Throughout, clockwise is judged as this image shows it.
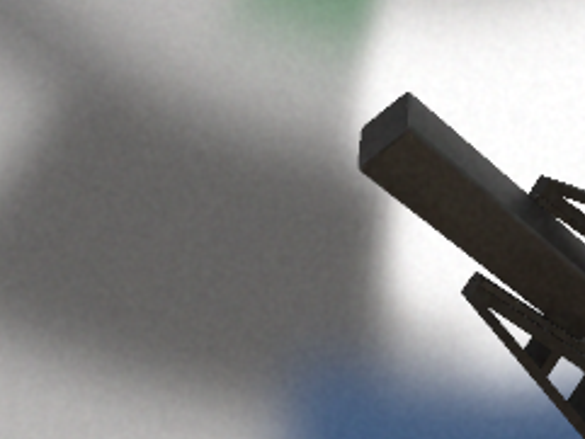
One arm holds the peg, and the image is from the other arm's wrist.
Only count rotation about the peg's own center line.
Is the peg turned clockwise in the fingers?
yes
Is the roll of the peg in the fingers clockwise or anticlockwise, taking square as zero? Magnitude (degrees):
28 degrees clockwise
